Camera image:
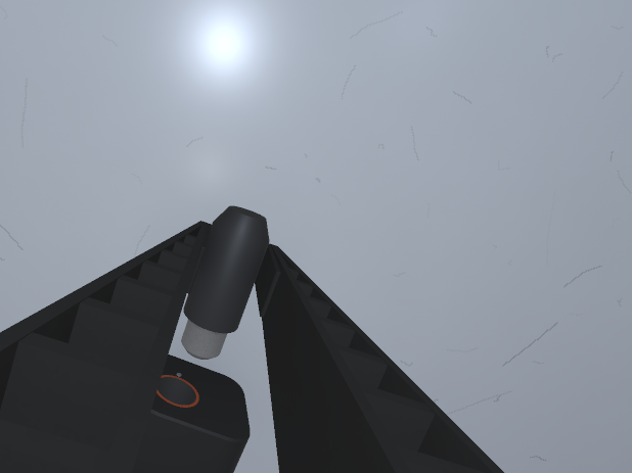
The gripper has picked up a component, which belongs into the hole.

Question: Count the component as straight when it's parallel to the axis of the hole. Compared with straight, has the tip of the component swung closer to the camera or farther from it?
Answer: farther
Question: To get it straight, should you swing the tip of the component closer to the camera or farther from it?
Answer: closer
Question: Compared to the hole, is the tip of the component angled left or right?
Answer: Right.
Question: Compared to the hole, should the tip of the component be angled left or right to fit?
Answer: Left.
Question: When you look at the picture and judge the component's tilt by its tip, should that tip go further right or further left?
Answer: The tip should go further left.
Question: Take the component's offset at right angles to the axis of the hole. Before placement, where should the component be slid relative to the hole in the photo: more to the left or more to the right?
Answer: It should be slid more to the left.
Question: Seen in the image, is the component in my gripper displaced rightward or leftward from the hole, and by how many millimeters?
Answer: Rightward, 1.9 mm
